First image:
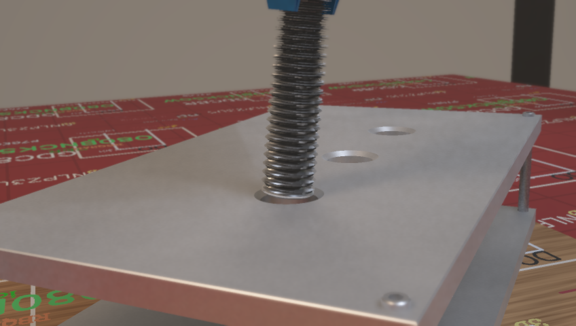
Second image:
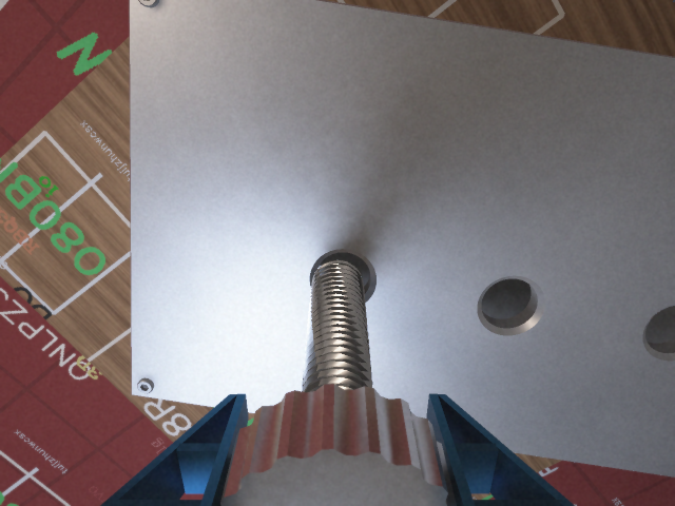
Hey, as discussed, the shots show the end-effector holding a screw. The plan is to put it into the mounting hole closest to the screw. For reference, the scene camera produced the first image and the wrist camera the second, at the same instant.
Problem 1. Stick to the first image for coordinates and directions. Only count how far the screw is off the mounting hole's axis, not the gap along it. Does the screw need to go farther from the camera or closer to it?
Farther from the camera, by 2 mm.
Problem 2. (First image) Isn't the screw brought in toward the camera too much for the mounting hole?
Yes
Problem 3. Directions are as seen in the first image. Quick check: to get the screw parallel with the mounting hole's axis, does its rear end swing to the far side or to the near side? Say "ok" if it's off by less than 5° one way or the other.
ok
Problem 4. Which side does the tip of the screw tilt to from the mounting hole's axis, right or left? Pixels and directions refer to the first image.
Left
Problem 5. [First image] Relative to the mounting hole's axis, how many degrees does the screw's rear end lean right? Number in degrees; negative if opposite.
6
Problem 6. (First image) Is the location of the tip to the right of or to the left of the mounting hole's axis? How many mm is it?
0 mm
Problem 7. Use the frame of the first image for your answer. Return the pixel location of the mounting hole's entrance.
[289, 194]
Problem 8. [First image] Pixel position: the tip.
[287, 192]
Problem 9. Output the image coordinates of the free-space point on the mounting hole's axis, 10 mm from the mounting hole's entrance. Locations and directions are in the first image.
[288, 161]
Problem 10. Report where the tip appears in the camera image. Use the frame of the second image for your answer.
[337, 281]
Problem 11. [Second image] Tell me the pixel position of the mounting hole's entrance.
[343, 280]
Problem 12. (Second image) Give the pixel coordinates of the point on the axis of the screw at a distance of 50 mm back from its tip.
[337, 398]
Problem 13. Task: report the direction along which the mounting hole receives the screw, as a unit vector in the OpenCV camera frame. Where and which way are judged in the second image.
[0.04, -0.35, 0.94]
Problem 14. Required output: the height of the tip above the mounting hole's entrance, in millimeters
1 mm
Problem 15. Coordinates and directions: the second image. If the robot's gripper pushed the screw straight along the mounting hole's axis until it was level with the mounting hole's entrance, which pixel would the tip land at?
[337, 280]
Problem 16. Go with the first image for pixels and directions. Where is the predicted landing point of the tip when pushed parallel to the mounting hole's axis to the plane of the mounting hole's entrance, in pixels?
[287, 195]
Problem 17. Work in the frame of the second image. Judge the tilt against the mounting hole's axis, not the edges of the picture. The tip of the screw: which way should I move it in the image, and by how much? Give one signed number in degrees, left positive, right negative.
-3°
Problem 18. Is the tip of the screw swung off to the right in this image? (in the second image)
No.
